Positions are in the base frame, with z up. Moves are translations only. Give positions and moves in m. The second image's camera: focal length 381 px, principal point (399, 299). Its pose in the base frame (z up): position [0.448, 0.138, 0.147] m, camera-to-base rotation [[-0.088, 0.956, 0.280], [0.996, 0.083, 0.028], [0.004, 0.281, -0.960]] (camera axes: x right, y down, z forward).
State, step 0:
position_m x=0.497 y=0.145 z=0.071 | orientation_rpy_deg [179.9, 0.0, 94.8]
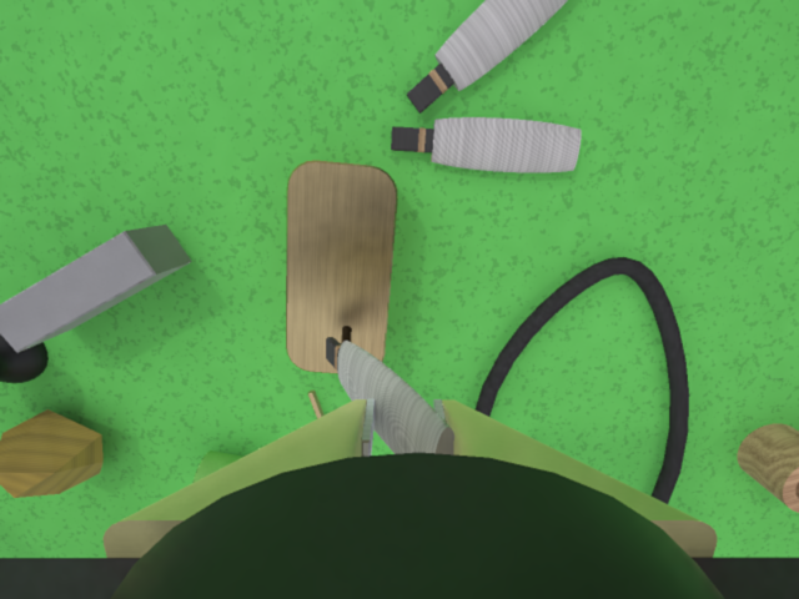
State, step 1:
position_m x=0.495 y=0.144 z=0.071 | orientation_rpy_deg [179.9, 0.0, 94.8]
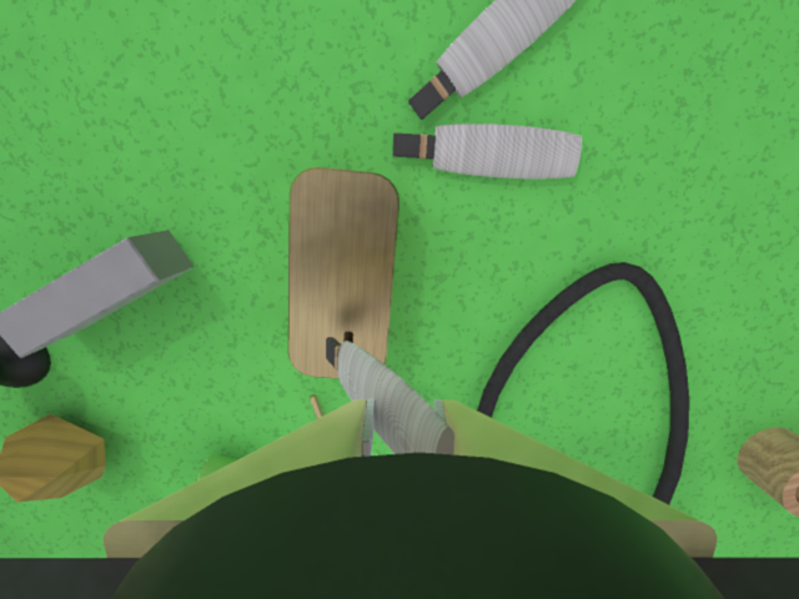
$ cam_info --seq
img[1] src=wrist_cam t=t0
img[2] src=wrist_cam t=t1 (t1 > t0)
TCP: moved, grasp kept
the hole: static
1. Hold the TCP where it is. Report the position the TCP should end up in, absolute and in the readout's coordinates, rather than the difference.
x=0.495 y=0.144 z=0.071

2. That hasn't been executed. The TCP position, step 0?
x=0.497 y=0.145 z=0.071

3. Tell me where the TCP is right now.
x=0.495 y=0.144 z=0.071

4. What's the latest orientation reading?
[179.9, 0.0, 94.8]
